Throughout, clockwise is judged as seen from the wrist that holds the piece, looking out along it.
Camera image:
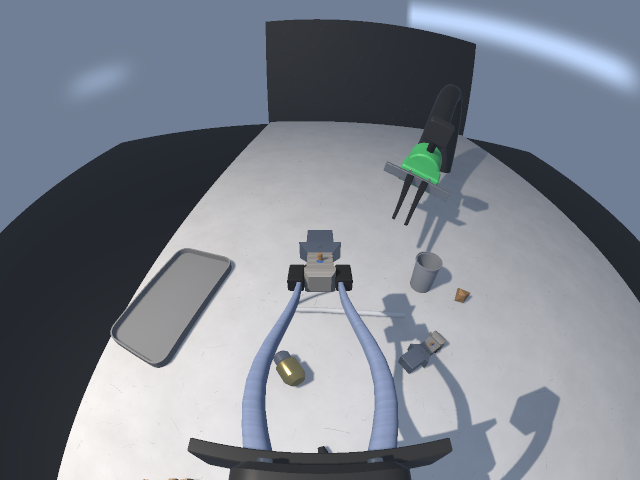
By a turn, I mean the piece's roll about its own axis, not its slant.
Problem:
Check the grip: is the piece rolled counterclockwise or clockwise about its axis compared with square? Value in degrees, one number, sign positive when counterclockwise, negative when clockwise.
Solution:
0
